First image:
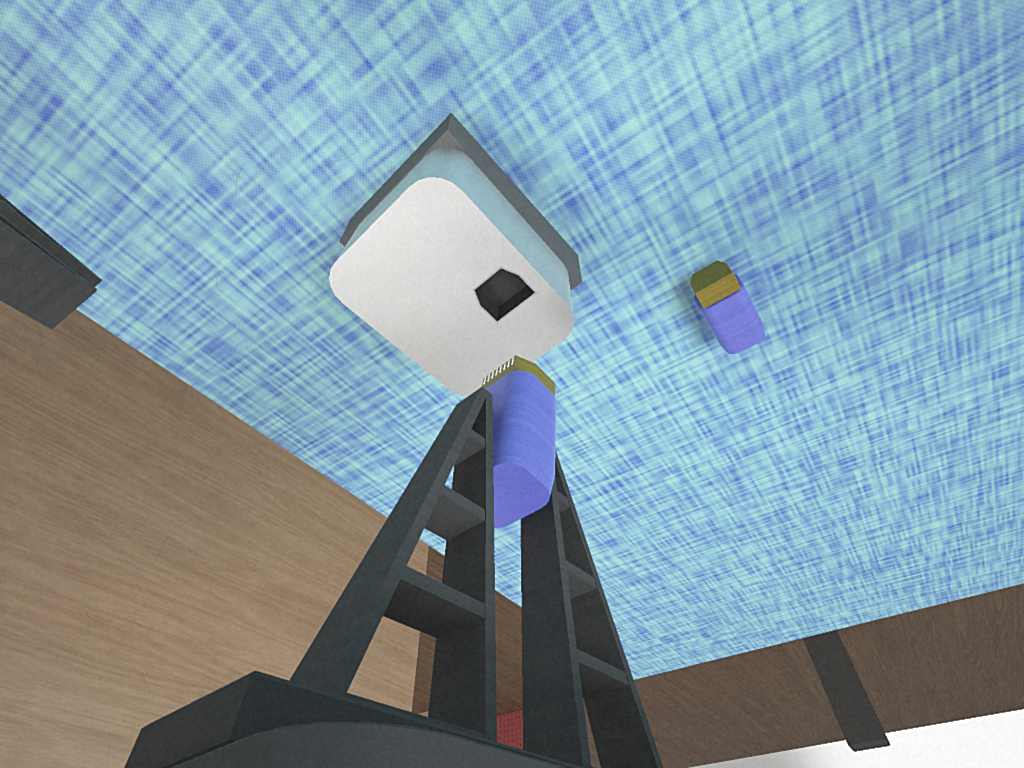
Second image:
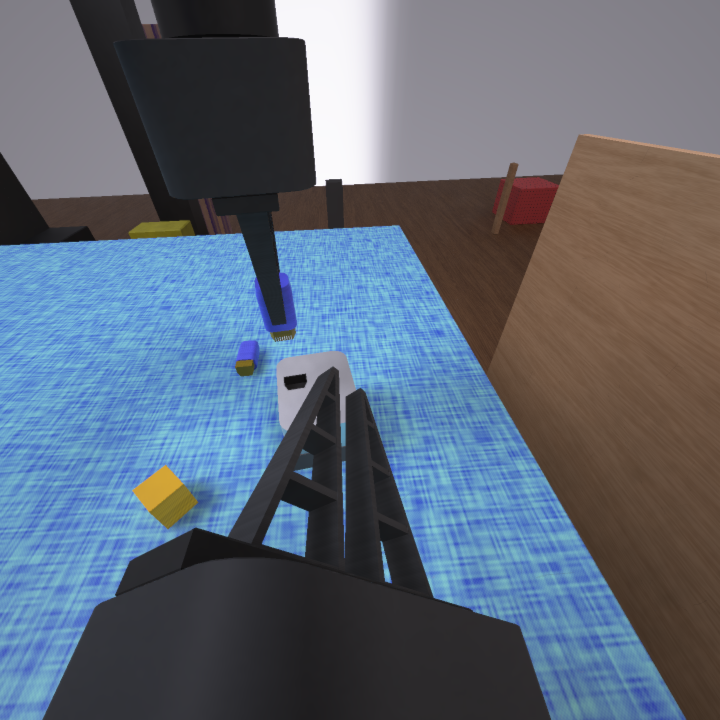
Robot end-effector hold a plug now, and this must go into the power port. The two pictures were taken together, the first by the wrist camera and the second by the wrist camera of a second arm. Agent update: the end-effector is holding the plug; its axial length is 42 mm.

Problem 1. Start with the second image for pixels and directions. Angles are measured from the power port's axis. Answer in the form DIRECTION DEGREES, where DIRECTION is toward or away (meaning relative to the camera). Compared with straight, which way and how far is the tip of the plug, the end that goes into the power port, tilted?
away 5
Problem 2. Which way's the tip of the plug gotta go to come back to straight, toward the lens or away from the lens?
Toward
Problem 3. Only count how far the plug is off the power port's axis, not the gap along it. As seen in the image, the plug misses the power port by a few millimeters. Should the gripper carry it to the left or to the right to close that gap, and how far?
To the right, 1.4 mm
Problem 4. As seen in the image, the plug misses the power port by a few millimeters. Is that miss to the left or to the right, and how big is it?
To the left, 1.4 mm
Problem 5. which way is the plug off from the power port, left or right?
left
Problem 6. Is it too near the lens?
No
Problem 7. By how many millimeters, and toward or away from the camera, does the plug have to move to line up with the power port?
6.2 mm toward the camera.
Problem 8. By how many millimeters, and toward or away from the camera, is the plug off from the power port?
6.2 mm away from the camera.
